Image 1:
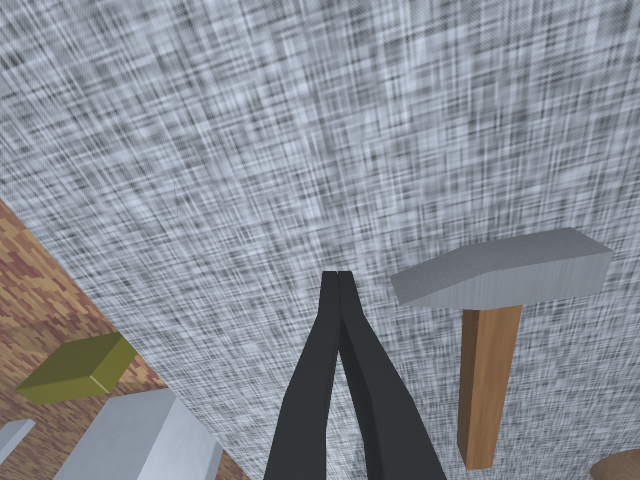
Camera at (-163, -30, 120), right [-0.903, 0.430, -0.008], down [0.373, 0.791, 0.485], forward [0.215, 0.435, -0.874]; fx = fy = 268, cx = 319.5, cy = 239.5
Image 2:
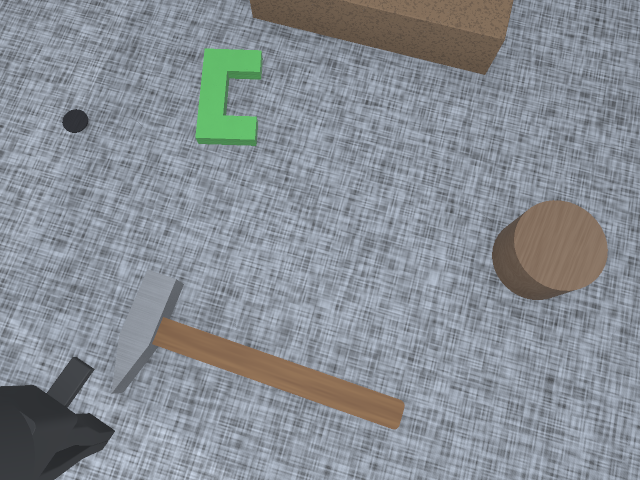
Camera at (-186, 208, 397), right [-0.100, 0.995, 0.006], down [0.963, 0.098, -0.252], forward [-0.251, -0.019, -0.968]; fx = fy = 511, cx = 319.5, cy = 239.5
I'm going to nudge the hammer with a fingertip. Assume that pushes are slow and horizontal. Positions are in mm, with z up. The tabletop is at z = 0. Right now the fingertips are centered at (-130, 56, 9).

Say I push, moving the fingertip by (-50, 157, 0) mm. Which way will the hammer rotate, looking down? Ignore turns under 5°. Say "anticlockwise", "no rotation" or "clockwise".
anticlockwise
